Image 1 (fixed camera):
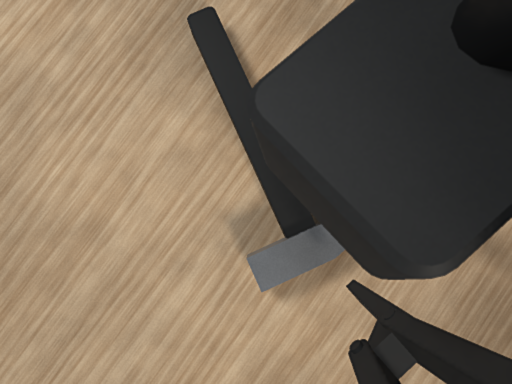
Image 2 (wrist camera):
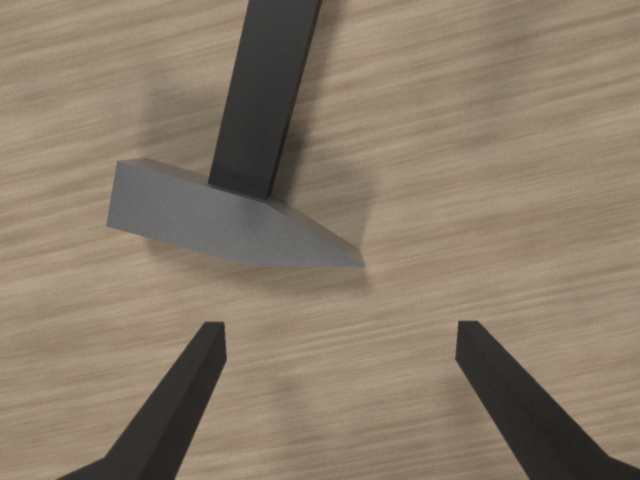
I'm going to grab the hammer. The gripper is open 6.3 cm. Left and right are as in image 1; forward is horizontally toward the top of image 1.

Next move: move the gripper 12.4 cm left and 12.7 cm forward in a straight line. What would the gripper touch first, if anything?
Nothing
